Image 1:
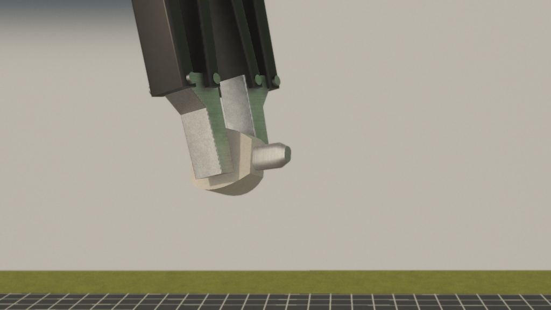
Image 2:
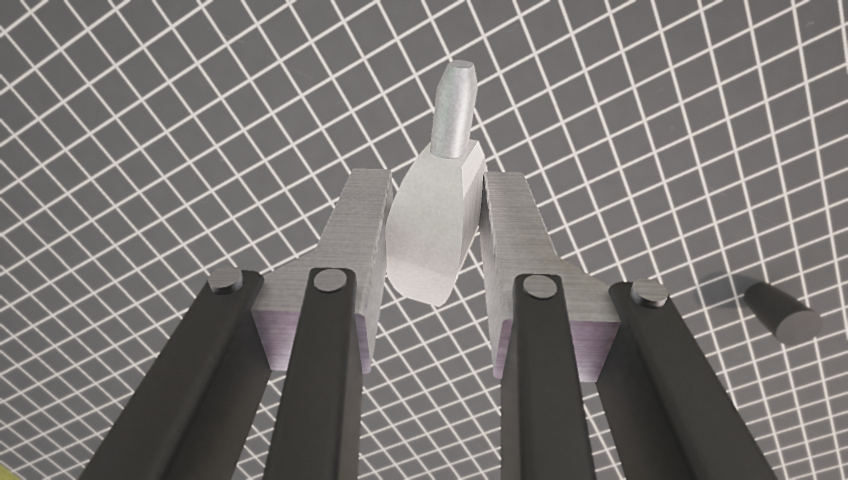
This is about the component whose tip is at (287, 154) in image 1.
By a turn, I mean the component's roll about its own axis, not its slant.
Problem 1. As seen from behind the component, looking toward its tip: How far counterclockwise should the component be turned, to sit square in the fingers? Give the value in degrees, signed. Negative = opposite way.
-16
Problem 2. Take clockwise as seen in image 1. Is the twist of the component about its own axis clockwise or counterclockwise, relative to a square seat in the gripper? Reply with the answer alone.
Clockwise
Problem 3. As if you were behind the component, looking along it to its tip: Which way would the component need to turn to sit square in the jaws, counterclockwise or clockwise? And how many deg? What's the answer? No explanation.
Clockwise, 16 degrees
